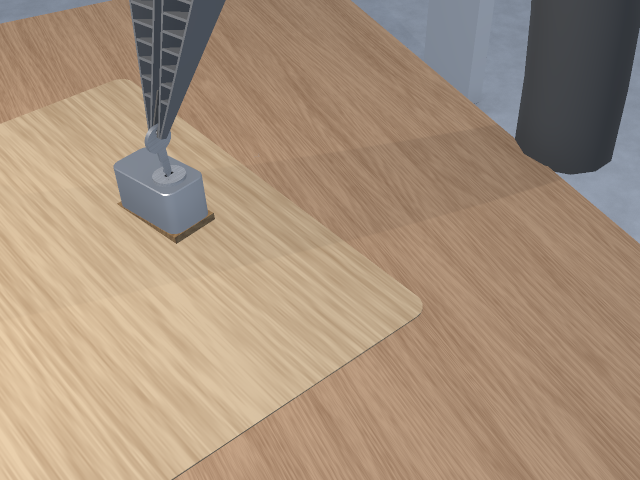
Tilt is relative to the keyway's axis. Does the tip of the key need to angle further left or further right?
Further left
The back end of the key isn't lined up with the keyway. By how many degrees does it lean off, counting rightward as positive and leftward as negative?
-3°
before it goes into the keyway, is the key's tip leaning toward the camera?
no
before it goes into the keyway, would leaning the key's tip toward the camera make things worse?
no
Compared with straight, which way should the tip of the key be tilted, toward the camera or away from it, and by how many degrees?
Toward the camera, 8°
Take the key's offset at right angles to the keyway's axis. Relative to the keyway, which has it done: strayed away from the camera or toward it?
toward
